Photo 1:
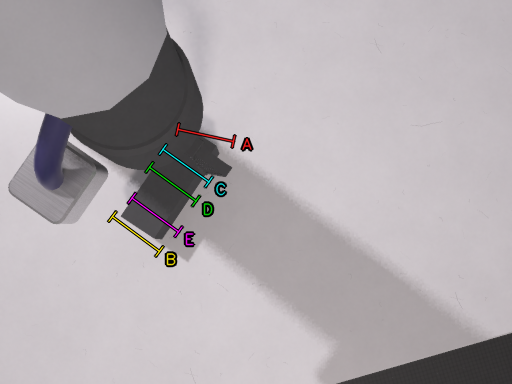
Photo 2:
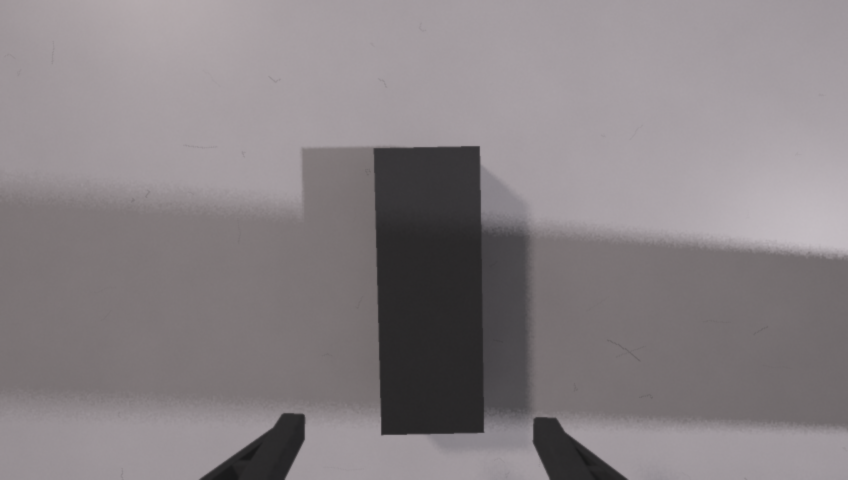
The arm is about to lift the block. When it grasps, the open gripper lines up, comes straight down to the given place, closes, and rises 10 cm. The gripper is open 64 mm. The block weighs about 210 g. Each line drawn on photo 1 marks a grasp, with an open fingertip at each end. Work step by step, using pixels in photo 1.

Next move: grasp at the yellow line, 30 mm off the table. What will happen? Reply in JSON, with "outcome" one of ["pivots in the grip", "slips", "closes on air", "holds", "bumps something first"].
Open fingertips: (112, 216) and (159, 251)
Way in: clear.
Between the pads: nothing. They close 5 mm to the side of it.
Answer: {"outcome": "closes on air"}
